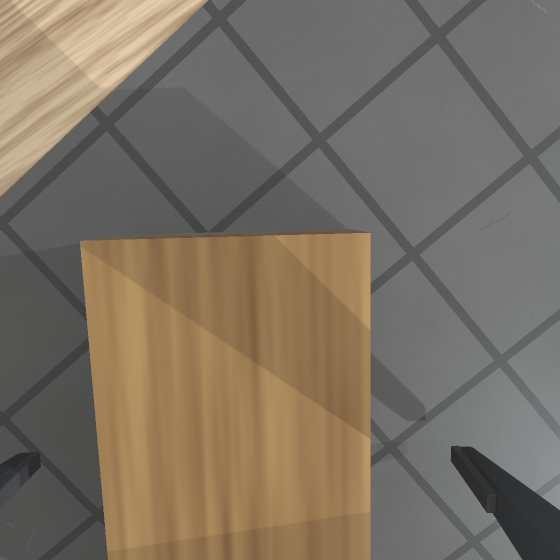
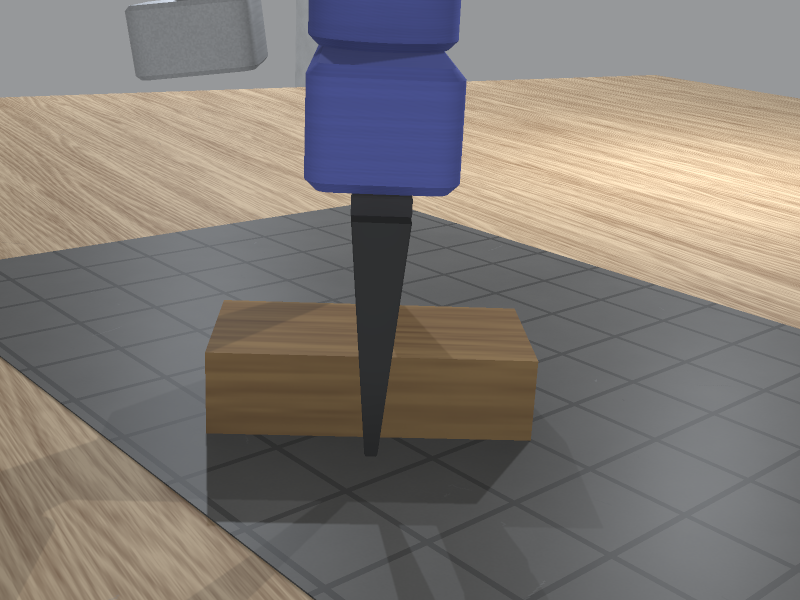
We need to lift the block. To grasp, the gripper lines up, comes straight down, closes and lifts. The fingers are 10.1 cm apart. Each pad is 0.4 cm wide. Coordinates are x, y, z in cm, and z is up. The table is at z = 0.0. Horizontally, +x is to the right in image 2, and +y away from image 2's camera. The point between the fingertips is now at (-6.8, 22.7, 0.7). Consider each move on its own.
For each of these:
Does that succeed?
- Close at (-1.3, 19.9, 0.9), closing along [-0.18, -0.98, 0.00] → No
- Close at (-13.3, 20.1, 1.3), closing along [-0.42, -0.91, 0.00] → No
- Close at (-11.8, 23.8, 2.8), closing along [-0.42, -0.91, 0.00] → No
